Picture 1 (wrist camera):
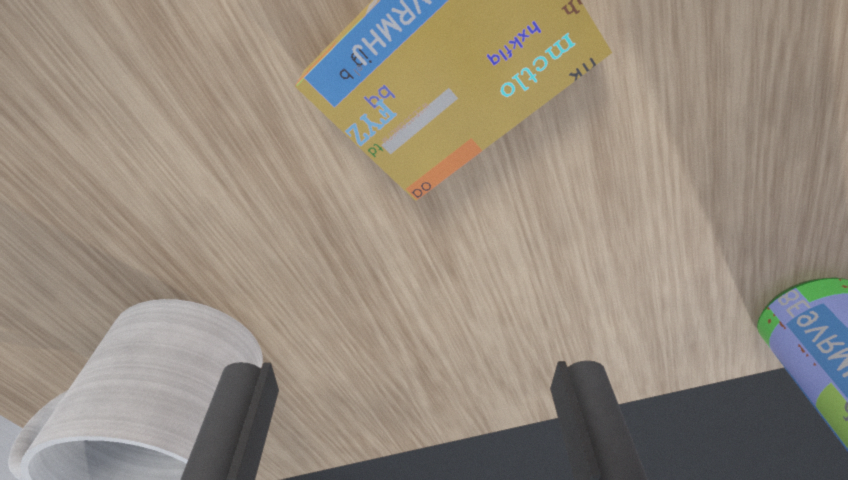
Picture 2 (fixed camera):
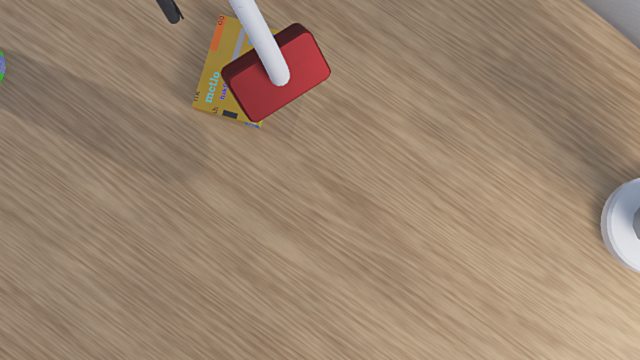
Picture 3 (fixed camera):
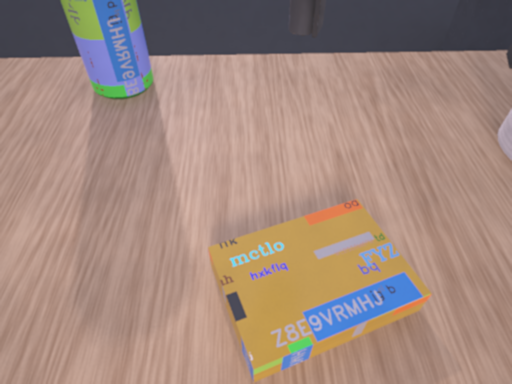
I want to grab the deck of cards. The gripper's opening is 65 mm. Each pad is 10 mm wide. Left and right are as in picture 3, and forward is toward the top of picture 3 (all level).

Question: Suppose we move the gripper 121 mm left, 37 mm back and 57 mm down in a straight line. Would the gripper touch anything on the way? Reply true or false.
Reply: false
